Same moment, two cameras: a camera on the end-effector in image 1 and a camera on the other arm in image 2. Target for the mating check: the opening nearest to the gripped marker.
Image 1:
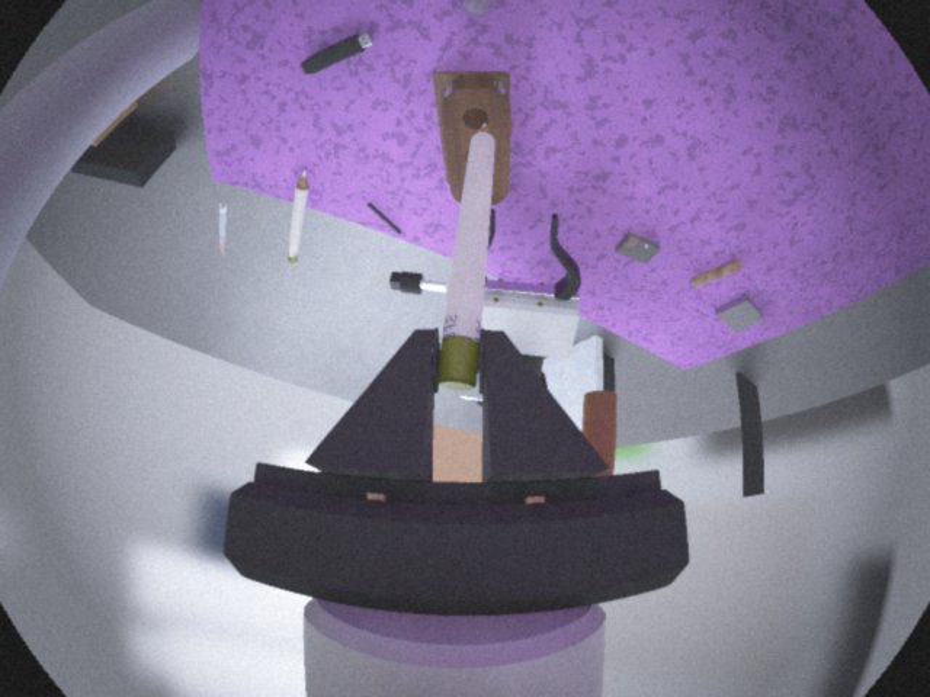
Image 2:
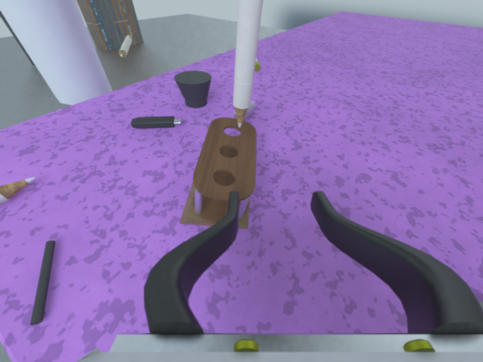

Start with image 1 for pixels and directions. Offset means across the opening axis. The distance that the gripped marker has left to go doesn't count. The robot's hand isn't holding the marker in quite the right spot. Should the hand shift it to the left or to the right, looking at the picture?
It should shift it to the left.
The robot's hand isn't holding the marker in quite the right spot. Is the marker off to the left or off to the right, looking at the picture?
It's off to the right.
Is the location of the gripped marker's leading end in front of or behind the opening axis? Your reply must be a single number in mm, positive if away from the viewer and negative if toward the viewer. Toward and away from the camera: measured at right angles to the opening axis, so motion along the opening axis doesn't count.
1
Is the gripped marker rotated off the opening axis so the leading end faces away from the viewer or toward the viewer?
toward
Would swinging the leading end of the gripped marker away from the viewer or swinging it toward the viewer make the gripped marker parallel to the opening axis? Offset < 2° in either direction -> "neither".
away
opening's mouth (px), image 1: (475, 118)
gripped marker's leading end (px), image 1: (484, 124)
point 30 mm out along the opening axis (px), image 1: (476, 144)
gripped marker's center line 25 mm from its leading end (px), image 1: (482, 148)
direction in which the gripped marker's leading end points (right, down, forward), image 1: [0.09, -0.93, 0.36]
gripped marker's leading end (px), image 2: (239, 127)
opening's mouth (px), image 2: (232, 130)
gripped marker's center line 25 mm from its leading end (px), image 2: (242, 95)
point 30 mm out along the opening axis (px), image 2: (238, 93)
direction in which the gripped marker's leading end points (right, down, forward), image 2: [-0.08, 0.64, 0.76]
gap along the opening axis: 5 mm
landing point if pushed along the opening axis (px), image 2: (238, 132)
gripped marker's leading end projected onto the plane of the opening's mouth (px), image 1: (484, 120)
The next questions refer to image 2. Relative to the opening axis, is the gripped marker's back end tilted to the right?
no
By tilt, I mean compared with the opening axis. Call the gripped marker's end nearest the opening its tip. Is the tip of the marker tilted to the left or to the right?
The tip is tilted to the right.
